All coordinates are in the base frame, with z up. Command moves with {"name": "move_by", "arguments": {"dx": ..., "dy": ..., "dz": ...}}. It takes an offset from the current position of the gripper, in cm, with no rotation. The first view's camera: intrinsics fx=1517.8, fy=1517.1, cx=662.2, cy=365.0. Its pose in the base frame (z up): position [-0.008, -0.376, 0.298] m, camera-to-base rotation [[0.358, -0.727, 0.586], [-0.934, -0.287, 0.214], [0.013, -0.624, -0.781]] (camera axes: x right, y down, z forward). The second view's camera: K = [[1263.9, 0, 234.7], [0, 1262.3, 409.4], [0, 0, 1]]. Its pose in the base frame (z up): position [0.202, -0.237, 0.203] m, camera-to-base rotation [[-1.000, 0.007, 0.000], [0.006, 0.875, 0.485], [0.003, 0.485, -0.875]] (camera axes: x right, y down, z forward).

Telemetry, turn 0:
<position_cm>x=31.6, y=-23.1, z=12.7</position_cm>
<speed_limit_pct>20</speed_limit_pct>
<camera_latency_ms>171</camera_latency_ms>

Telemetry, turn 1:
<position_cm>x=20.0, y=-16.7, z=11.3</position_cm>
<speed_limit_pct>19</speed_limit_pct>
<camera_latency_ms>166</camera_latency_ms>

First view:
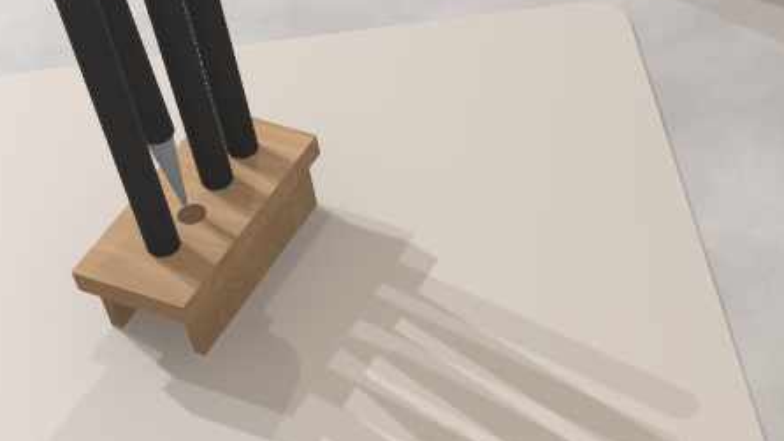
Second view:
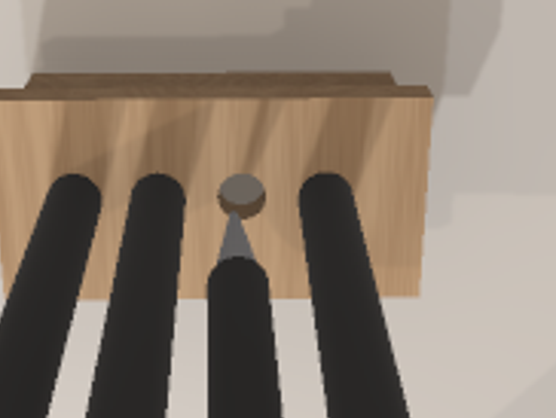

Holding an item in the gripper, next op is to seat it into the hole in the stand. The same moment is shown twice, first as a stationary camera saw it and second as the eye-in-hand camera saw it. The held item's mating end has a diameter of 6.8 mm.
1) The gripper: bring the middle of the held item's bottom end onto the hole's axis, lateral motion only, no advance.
{"name": "move_by", "arguments": {"dx": -0.1, "dy": -0.2, "dz": 0.0}}
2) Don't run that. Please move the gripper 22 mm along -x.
{"name": "move_by", "arguments": {"dx": -2.2, "dy": 0.0, "dz": 0.0}}
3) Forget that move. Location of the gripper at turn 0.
x=31.6, y=-23.1, z=12.7
